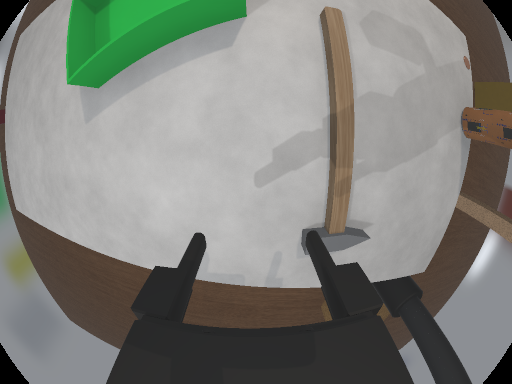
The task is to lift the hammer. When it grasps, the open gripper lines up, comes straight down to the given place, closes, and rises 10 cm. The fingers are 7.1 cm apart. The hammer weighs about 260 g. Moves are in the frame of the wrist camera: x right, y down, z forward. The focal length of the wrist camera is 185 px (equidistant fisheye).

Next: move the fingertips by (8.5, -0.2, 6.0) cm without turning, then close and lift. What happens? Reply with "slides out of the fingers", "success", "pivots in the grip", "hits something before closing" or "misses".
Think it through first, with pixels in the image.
Open fingertips: (303, 224) and (361, 220)
Their height above the table: 0.8 cm
Way in: clear.
The fingers overlap it by 0.7 cm from their tips.
Width at the pads: 1.8 cm
Once gripped, the pads press on it head-on.
Weight: about 260 g
Center of mass: (334, 222), 0.2 cm horizontally from the middle of where it's gripped
The pads can hold that.
Answer: success

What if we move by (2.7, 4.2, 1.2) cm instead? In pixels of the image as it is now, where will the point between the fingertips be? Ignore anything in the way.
(289, 284)

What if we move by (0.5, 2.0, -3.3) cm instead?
(265, 289)

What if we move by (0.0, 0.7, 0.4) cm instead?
(255, 248)
